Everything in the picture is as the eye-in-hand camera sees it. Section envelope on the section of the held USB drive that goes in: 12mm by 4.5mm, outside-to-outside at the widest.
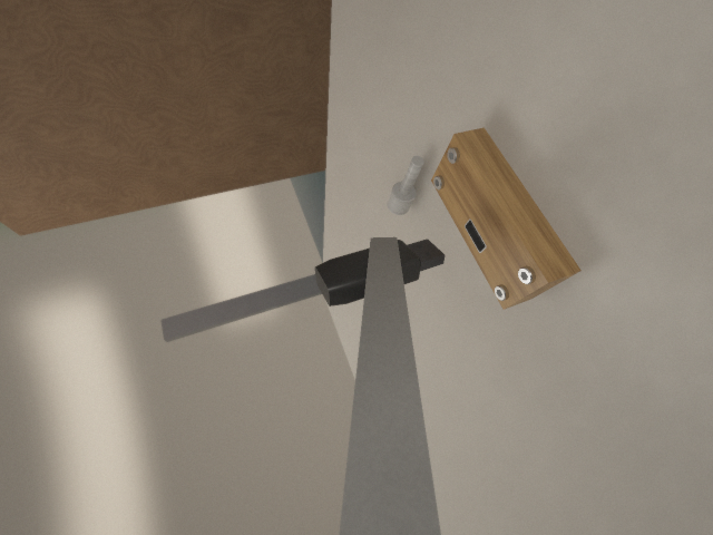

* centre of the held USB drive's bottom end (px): x=435, y=250
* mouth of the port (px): x=475, y=236
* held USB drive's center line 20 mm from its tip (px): x=390, y=264
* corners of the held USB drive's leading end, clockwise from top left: x=427, y=238, x=445, y=254, x=444, y=264, x=426, y=247
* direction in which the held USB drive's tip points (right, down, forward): [0.91, -0.28, 0.31]
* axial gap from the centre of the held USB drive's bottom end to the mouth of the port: 17 mm
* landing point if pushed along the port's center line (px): x=471, y=240

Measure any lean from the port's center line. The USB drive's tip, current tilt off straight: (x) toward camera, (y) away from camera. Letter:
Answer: y

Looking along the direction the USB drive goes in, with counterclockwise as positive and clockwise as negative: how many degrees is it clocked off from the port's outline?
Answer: 27°

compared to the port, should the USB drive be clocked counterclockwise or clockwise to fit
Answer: clockwise

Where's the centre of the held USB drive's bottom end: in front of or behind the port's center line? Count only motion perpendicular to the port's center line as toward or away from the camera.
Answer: behind

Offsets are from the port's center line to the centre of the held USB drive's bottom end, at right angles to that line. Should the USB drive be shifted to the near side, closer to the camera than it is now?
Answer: Yes
